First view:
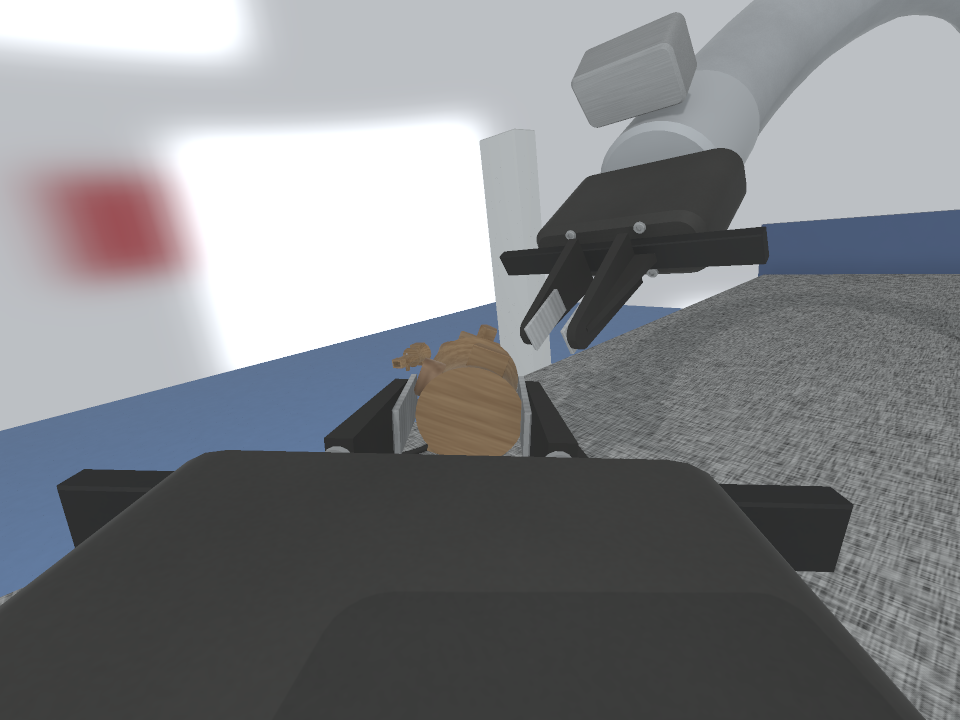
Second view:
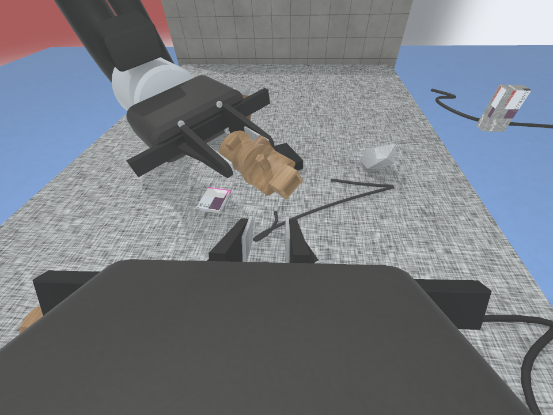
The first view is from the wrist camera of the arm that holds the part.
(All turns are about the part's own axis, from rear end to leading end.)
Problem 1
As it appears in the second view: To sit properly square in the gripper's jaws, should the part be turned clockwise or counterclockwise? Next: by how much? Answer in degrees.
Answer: clockwise, 19°

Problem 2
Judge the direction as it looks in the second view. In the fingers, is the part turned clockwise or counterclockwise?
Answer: counterclockwise

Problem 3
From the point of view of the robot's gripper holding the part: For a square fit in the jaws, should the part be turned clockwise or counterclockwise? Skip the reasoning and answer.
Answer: counterclockwise
